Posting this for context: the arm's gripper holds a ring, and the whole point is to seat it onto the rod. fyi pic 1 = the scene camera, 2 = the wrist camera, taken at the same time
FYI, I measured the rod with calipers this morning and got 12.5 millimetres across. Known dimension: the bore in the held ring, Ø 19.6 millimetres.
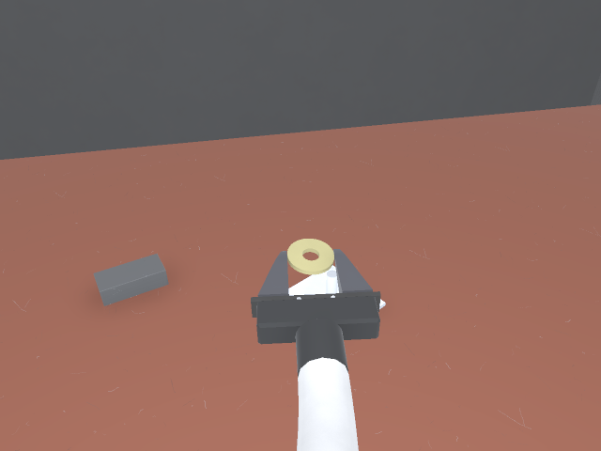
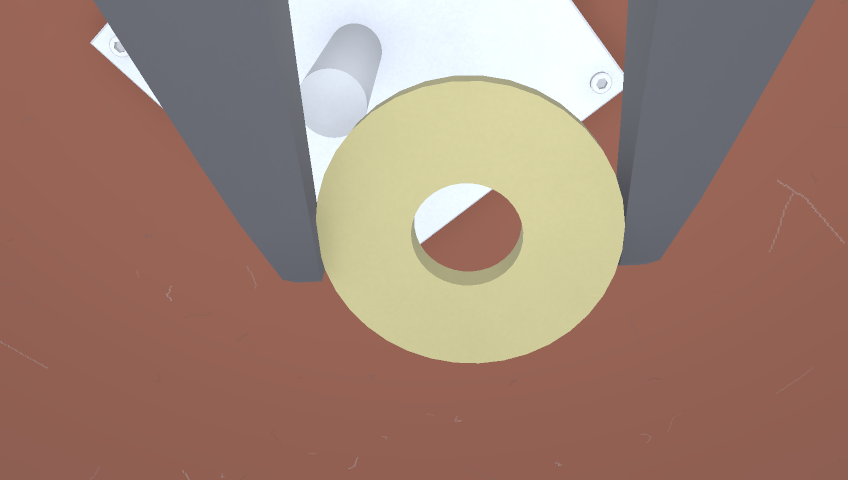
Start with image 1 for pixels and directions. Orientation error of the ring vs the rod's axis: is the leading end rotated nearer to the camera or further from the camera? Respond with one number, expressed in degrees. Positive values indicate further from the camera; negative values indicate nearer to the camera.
5
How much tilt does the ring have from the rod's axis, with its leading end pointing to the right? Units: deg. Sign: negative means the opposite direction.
-5
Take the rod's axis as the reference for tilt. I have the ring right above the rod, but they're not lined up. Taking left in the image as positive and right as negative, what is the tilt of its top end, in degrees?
-5°
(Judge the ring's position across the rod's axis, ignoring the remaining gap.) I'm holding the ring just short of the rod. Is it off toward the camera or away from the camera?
It's off away from the camera.
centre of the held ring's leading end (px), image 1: (310, 257)
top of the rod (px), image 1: (332, 273)
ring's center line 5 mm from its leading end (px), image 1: (310, 254)
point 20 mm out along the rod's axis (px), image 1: (332, 260)
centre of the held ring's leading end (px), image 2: (467, 223)
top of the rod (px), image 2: (331, 104)
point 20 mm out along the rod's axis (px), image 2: (313, 144)
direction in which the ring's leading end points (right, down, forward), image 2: [0.09, -0.41, 0.91]
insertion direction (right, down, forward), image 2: [0.00, -0.48, 0.88]
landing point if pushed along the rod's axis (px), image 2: (465, 208)
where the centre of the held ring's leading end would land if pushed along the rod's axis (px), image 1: (310, 262)
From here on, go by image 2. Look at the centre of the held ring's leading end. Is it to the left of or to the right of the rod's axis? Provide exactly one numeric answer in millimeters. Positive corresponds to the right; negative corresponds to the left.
26.2
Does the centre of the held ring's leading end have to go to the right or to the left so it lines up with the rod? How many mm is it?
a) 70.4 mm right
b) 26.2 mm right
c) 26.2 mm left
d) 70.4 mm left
c
